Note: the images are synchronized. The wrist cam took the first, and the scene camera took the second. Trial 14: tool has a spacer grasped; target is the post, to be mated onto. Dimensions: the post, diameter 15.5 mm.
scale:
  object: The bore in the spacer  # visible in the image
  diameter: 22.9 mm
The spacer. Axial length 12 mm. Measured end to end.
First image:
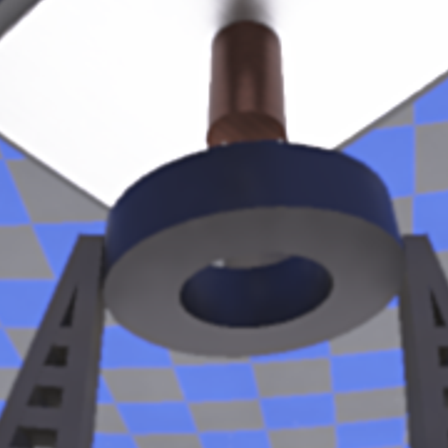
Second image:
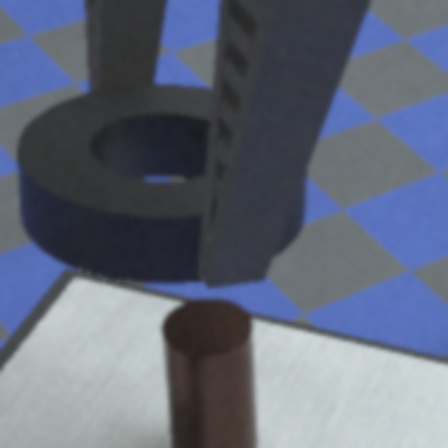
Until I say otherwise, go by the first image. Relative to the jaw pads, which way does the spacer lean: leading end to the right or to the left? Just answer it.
left
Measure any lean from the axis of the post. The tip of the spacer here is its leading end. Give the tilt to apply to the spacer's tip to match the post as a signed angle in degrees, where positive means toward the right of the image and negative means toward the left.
+5°
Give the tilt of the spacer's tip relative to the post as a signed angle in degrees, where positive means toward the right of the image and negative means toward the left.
-5°
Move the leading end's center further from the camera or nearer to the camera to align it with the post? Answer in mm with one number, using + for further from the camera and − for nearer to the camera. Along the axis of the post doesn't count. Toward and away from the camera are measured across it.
+6
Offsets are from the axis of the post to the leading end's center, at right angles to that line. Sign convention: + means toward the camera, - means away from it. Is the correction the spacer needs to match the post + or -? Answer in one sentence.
The correction is -.
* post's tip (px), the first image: [246, 141]
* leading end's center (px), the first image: [249, 229]
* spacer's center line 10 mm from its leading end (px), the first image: [255, 284]
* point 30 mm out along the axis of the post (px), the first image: [246, 273]
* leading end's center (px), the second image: [164, 211]
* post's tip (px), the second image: [207, 326]
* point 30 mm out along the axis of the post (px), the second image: [197, 181]
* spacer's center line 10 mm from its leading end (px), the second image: [164, 155]
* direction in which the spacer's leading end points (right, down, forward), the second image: [-0.08, 0.86, 0.51]
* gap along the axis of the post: 26 mm
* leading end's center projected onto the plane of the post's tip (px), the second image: [174, 334]
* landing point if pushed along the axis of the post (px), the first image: [249, 118]
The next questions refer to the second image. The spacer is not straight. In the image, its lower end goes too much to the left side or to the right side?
left
